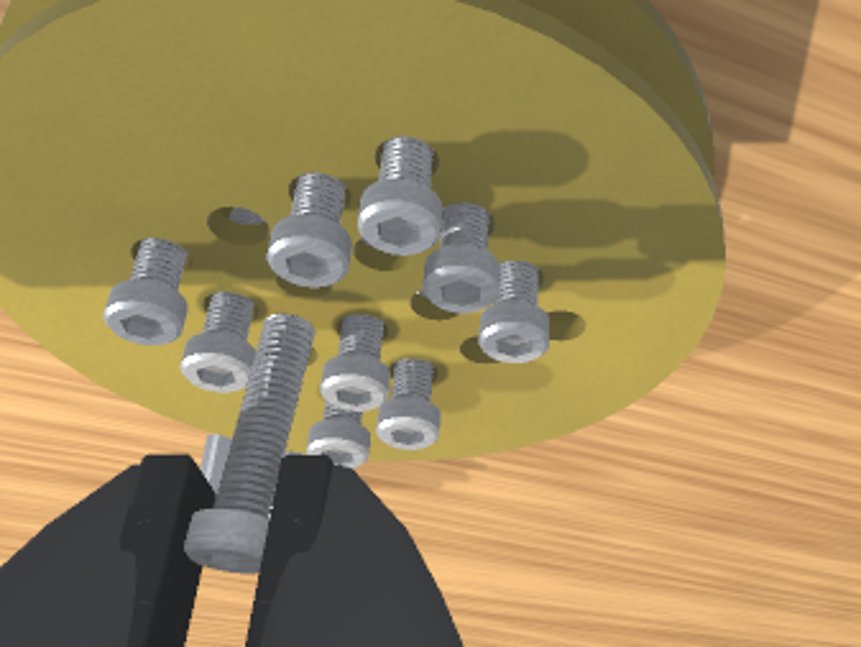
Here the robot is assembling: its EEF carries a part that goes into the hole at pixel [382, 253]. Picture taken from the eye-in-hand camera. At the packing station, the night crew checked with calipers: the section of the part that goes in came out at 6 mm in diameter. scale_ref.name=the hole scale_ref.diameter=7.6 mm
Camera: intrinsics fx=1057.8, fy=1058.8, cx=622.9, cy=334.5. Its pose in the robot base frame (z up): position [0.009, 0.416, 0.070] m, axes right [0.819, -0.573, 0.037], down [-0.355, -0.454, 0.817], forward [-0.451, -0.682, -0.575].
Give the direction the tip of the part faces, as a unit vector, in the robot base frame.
[0.13, 0.01, -0.99]
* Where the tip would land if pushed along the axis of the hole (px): (309, 215)
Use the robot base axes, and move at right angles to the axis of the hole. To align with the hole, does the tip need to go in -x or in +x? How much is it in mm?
+x, 2 mm
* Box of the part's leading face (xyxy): [265, 312, 315, 338]
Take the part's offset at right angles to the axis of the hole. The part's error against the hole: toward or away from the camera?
Toward
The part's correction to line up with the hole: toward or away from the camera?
Away
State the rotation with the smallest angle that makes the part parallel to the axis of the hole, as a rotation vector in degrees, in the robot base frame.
[-1, 8, 0]
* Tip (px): (290, 325)
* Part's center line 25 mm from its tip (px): (237, 529)
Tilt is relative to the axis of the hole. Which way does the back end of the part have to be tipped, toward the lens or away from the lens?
Toward the lens
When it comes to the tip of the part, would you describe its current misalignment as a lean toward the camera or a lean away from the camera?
Toward
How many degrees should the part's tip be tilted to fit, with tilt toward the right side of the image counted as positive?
-4°
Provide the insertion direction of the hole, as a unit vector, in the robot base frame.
[0.00, 0.00, -1.00]
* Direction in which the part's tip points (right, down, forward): [0.06, -0.86, 0.50]
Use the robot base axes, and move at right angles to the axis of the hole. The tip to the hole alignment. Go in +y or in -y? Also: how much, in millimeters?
-y, 11 mm
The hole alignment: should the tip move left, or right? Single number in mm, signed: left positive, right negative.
-10
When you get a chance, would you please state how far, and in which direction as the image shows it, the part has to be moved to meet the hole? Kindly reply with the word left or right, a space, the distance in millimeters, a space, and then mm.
right 10 mm
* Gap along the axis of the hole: 17 mm
